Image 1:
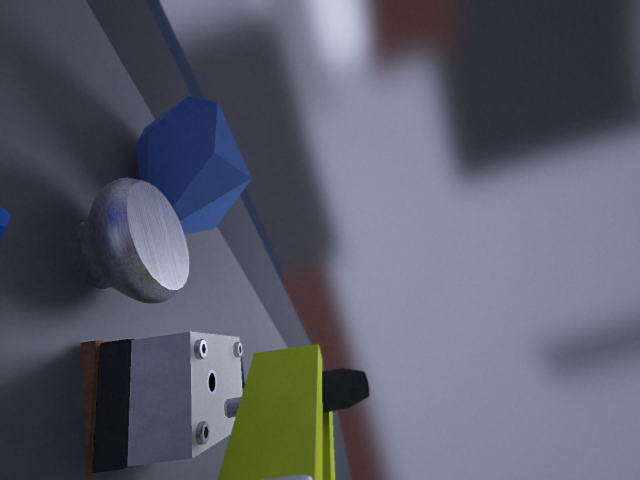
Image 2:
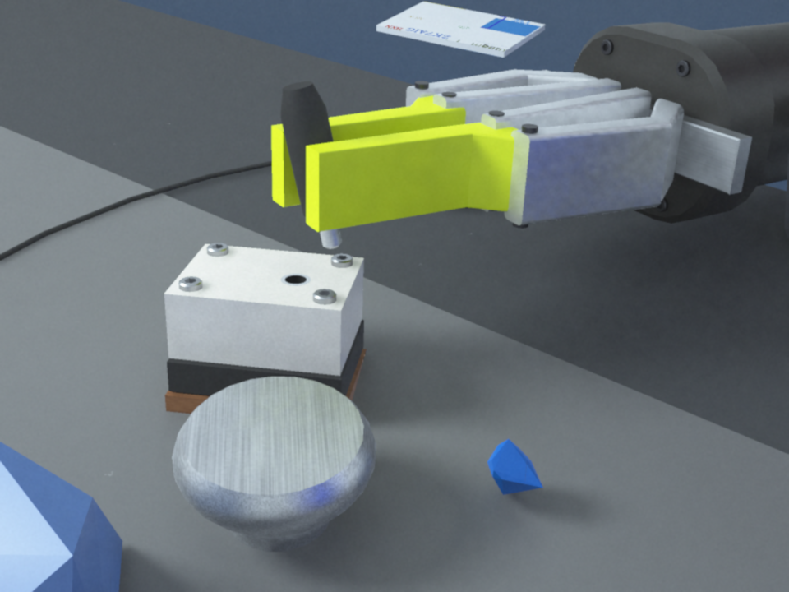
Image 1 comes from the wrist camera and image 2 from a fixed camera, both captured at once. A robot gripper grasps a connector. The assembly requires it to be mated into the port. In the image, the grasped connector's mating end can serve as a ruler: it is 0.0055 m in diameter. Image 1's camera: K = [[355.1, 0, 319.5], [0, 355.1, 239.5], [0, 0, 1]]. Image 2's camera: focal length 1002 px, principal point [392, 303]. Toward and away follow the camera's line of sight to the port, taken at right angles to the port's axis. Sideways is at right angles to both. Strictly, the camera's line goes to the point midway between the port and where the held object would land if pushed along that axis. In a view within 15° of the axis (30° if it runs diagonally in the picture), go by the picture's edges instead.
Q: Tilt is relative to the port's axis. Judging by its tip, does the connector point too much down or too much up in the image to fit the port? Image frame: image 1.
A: down

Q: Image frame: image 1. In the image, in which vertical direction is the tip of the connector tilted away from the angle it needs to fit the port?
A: Down

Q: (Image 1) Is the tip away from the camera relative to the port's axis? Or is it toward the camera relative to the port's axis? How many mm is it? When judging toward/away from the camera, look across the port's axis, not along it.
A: Toward, 8.4 mm

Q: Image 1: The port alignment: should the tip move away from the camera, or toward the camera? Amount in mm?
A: Away, 8.4 mm

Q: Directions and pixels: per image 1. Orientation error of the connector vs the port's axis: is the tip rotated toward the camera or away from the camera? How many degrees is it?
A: Toward, 12.0°

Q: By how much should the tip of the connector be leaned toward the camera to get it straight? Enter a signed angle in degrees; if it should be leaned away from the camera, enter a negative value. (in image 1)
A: -12.0°
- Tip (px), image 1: [225, 409]
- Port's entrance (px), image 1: [211, 382]
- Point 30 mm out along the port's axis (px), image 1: [297, 370]
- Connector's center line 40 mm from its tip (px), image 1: [348, 386]
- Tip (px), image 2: [333, 246]
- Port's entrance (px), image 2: [295, 279]
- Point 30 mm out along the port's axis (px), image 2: [294, 176]
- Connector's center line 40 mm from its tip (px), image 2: [302, 107]
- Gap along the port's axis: 7.6 mm
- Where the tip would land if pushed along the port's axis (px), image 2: [332, 270]
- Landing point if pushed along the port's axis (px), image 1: [201, 412]

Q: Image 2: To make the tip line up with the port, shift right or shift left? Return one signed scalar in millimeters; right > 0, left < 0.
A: -10.4

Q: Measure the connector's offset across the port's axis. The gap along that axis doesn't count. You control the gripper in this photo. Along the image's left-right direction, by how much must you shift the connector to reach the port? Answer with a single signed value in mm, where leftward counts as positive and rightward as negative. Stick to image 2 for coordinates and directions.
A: +10.4 mm
